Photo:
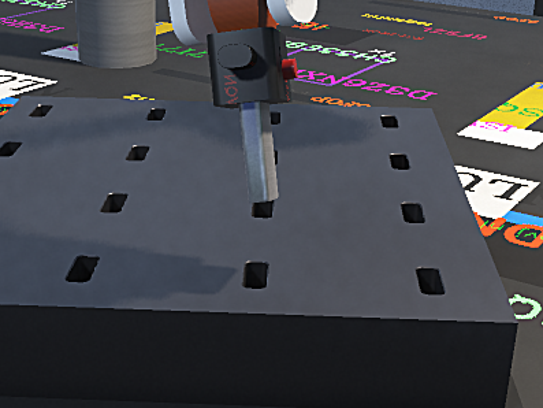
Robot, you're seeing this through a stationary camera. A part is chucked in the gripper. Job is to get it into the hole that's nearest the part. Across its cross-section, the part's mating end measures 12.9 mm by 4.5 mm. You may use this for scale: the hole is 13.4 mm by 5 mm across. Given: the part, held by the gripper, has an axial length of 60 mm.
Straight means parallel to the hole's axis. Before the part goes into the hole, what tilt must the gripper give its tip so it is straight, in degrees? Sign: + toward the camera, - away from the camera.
-19°

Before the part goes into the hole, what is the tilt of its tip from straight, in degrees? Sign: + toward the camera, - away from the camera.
+19°

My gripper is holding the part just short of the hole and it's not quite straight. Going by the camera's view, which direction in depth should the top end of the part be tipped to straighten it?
Toward the camera

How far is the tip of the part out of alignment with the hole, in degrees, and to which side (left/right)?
7 degrees, right

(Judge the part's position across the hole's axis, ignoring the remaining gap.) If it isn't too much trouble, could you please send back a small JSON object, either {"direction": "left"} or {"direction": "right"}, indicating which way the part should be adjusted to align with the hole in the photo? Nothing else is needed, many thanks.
{"direction": "left"}

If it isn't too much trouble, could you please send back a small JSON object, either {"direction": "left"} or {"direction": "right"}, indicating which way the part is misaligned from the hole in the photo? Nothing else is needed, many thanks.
{"direction": "right"}

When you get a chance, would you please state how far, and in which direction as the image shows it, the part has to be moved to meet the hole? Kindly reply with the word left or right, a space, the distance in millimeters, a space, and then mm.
left 1.5 mm
